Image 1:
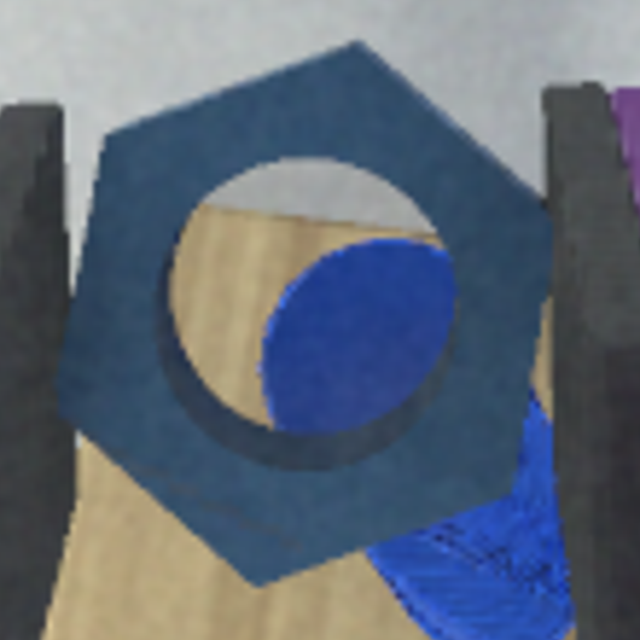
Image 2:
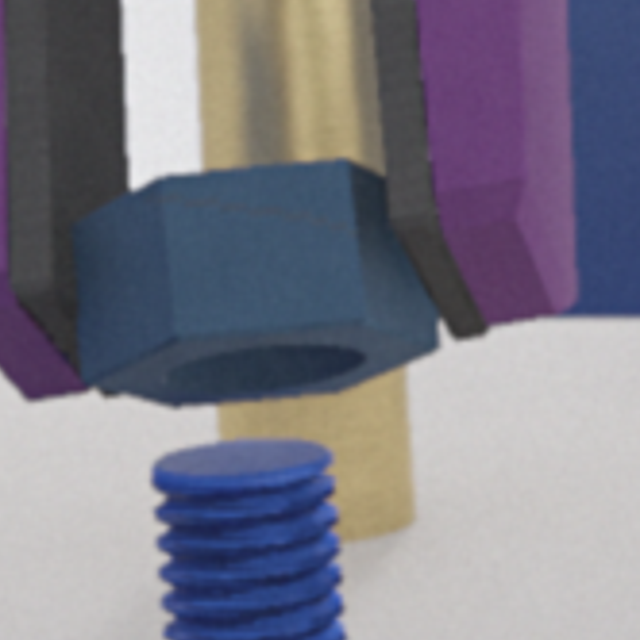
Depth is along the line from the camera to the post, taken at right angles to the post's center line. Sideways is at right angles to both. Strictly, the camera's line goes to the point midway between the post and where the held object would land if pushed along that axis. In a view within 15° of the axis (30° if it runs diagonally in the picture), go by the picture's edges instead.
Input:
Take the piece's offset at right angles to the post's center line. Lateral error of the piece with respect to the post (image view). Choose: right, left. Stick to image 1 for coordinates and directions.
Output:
Left
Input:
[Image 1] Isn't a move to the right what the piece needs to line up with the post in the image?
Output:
Yes
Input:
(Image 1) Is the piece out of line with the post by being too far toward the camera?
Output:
No
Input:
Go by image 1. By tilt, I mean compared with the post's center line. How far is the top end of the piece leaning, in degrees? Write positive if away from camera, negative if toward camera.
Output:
-22.1°
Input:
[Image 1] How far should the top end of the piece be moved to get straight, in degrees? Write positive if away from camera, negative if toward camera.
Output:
+22.1°
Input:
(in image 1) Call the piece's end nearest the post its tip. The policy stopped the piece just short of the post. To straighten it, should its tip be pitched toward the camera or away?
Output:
Its tip should be pitched toward the camera.
